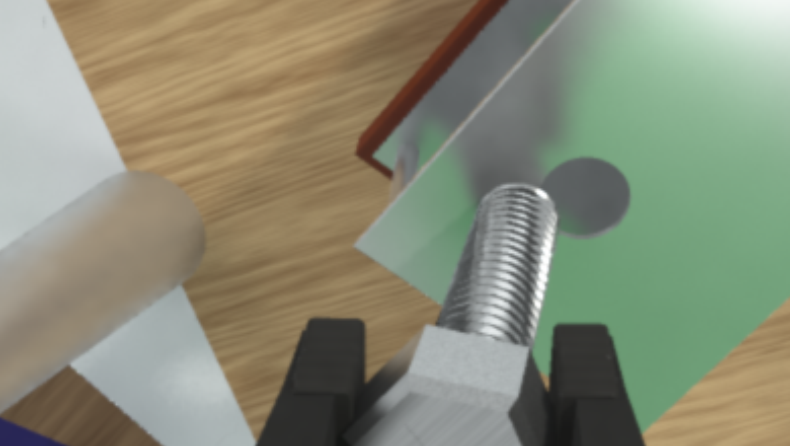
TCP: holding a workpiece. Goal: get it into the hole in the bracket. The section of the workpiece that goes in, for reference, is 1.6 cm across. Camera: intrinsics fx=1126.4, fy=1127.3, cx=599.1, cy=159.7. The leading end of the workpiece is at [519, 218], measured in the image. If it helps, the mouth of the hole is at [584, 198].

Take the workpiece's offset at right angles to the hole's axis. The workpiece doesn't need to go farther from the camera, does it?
No, it doesn't.
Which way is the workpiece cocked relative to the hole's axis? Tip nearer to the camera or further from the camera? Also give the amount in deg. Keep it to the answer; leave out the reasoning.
further, 1 degree
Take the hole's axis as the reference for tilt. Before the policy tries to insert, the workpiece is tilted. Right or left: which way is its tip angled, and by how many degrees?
Right, 9 degrees
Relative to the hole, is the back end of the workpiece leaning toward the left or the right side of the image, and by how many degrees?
Toward the left side, 9 degrees
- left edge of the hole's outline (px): [538, 203]
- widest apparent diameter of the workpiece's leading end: 78 px
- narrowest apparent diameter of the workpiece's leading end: 67 px
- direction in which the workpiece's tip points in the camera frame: [0.08, -0.43, 0.90]
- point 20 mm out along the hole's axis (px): [593, 253]
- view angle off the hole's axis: 28 degrees
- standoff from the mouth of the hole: 1.3 mm
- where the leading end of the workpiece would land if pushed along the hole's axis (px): [519, 215]
